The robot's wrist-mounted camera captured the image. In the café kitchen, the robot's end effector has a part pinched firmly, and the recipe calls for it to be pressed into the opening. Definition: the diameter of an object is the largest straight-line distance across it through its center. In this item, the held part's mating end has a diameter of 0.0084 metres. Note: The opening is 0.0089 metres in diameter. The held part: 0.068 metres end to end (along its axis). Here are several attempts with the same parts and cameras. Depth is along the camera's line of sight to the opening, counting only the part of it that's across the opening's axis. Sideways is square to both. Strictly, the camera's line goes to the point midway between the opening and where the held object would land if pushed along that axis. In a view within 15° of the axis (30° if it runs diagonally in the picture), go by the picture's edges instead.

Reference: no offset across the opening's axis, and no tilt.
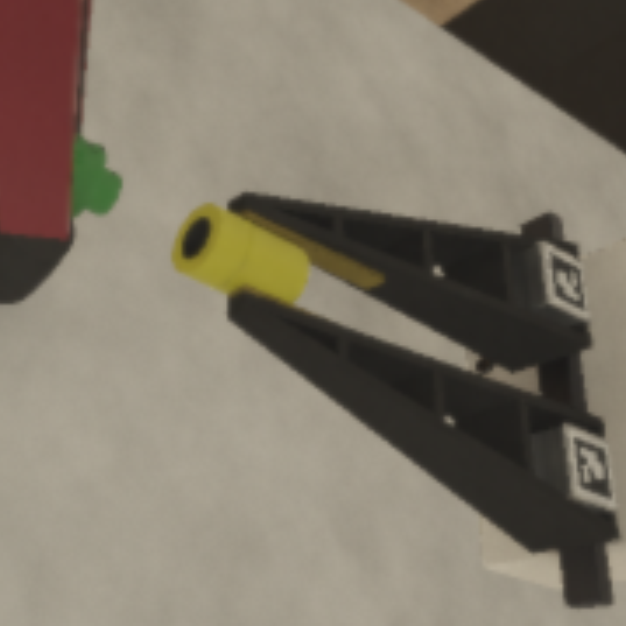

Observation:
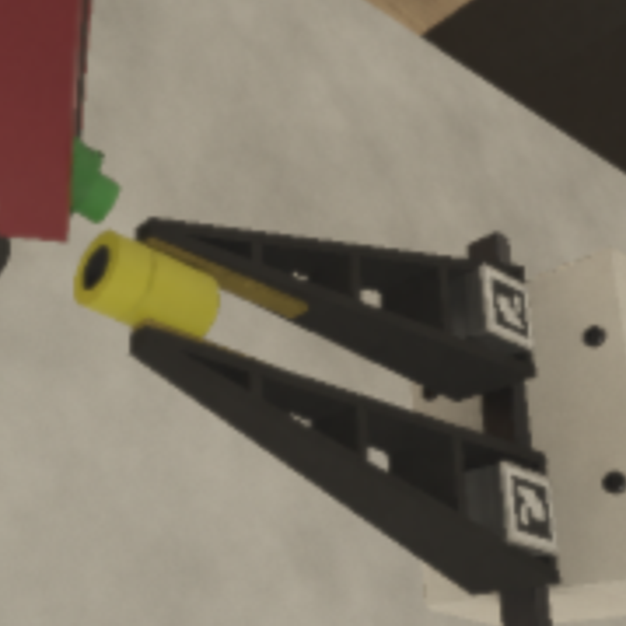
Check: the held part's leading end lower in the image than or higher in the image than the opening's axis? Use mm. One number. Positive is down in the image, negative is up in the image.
-11.1
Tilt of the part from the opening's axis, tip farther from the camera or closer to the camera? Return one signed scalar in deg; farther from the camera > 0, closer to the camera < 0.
-10.4

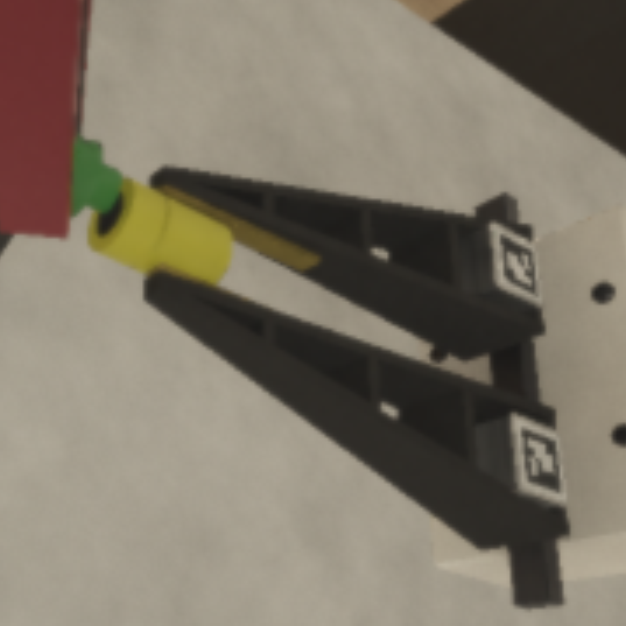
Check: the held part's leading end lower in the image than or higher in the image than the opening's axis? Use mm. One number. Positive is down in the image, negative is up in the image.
-3.6
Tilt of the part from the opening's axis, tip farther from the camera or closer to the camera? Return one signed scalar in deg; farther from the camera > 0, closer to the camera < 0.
-2.5

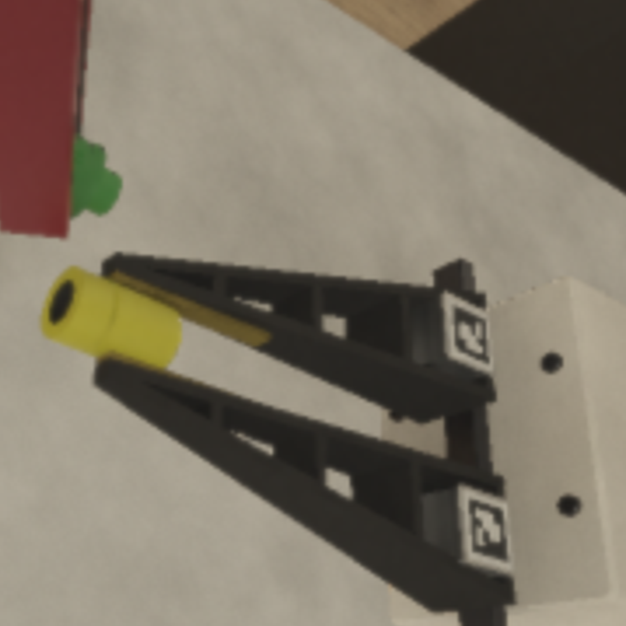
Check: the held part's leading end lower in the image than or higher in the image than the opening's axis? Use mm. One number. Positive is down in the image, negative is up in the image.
-21.4
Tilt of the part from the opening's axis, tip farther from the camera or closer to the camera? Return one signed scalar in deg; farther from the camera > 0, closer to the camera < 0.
-0.5

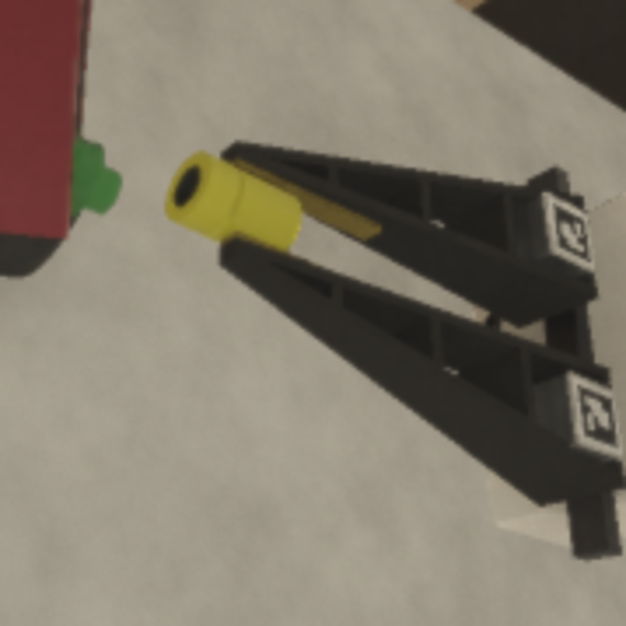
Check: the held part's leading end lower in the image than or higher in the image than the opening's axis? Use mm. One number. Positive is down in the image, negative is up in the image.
7.3
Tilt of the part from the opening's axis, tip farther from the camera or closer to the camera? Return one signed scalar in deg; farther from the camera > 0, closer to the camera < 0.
0.0

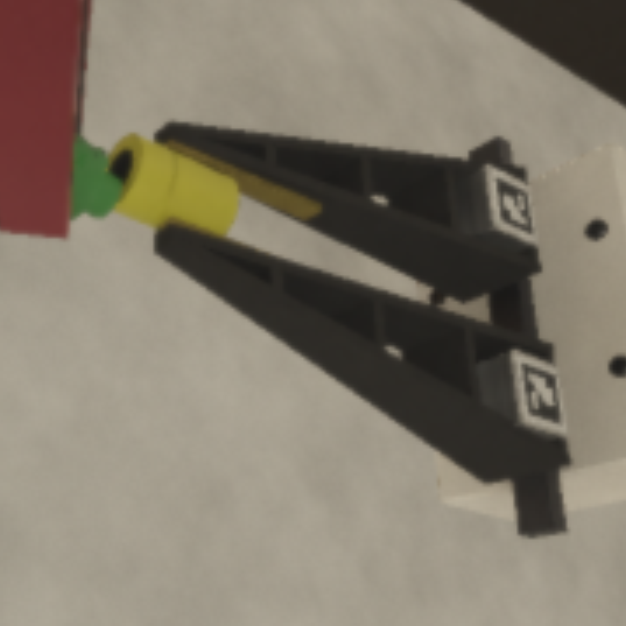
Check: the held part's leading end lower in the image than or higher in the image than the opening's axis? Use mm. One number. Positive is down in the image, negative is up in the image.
5.5
